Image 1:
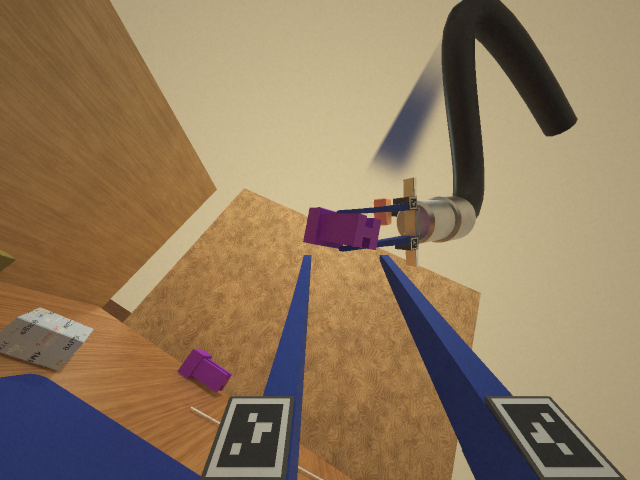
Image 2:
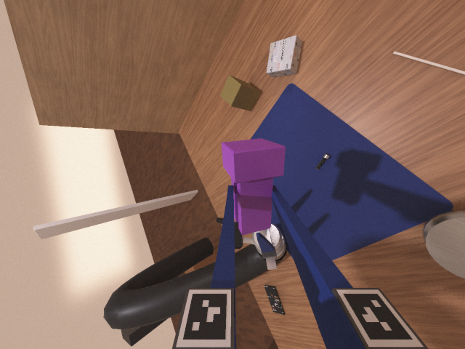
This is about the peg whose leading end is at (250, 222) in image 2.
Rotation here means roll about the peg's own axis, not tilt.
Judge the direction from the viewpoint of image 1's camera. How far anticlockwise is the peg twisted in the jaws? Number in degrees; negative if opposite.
-16
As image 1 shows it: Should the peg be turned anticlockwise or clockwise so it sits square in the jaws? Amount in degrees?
anticlockwise, 16 degrees
